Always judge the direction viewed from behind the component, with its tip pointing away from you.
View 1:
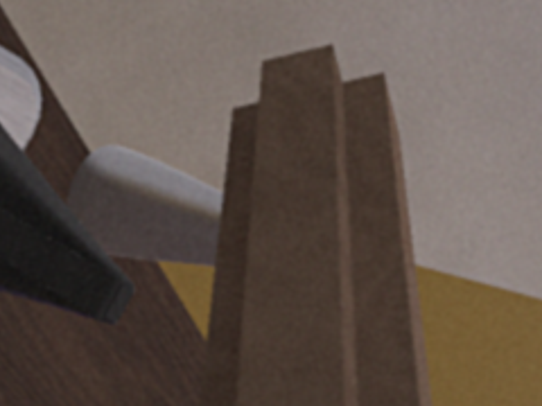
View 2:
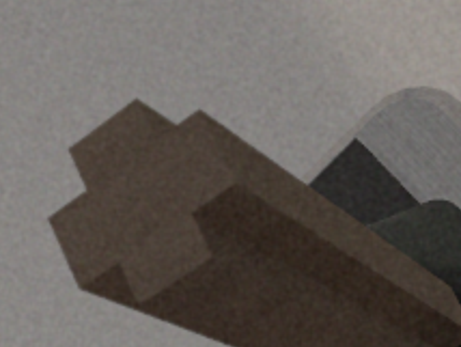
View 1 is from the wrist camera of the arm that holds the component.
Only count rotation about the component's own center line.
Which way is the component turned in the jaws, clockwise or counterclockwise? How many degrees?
Counterclockwise, 13.5°

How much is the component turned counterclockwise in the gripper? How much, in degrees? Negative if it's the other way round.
13.5
